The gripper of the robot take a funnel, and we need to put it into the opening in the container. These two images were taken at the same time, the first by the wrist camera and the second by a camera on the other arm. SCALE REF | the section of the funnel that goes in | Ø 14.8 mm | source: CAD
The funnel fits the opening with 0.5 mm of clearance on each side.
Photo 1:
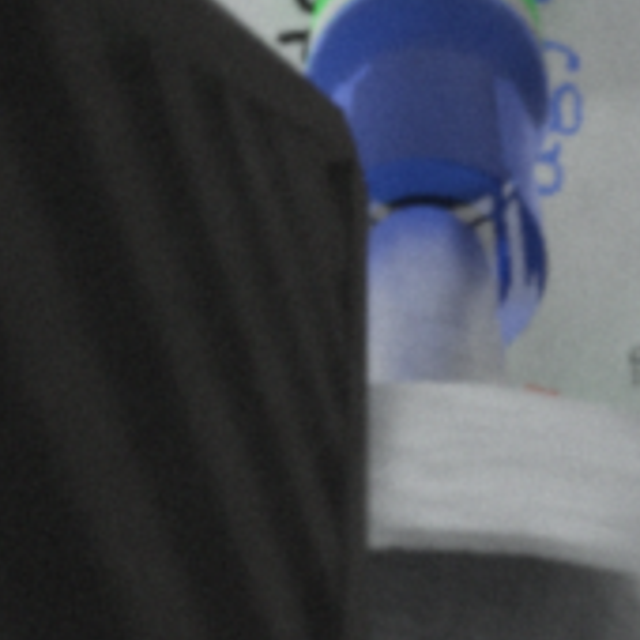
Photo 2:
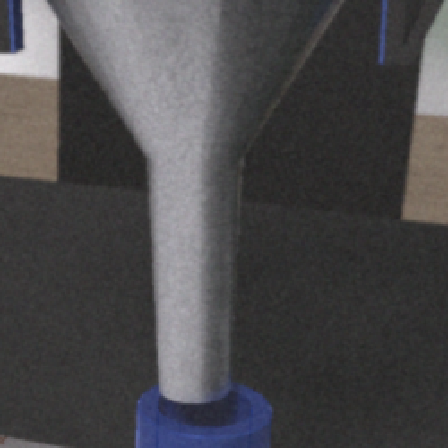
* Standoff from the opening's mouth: 3 mm
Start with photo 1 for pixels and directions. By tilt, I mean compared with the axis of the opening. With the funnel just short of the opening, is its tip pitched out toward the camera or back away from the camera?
Back away from the camera
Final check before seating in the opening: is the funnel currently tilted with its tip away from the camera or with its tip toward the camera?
It is tilted with its tip 3° away from the camera.
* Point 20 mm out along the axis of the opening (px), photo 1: [425, 388]
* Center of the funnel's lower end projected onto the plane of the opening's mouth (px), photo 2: [194, 403]
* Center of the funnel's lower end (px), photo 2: [195, 388]
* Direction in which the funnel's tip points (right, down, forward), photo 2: [-0.01, 0.93, 0.37]
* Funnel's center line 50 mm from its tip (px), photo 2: [194, 84]
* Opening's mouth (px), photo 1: [425, 273]
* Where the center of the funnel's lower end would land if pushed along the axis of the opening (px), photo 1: [423, 254]
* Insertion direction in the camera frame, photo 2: [-0.06, 0.92, 0.38]
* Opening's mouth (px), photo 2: [205, 405]
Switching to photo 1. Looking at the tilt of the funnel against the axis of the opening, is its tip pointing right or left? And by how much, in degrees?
0 deg
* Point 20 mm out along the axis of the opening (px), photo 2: [212, 293]
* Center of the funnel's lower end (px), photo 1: [423, 269]
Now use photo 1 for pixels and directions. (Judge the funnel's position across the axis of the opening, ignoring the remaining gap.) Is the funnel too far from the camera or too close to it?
Too close to the camera, by 2 mm.
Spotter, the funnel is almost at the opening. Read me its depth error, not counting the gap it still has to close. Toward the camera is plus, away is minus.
+2 mm
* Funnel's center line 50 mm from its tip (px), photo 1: [419, 605]
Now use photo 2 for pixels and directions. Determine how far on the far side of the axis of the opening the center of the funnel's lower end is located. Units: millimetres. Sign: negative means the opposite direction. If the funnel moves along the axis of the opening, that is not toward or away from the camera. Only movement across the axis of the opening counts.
0
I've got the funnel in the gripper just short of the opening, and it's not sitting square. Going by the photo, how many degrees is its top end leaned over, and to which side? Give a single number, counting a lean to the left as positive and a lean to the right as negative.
3°
